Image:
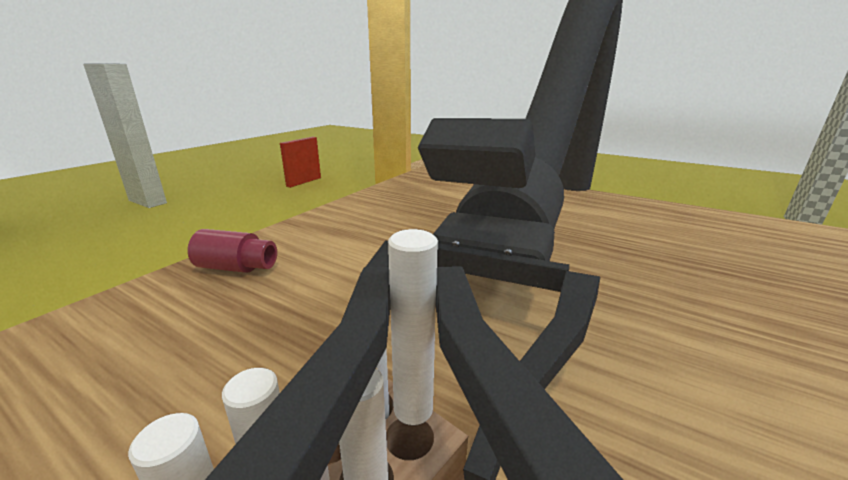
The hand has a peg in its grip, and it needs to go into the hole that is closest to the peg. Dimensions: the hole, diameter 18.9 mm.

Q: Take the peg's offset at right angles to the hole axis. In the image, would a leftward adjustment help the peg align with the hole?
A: Yes

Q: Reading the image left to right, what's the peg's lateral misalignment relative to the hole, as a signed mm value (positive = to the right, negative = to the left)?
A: +1.5 mm

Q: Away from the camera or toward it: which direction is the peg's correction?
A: Toward the camera.

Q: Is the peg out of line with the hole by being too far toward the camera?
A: No
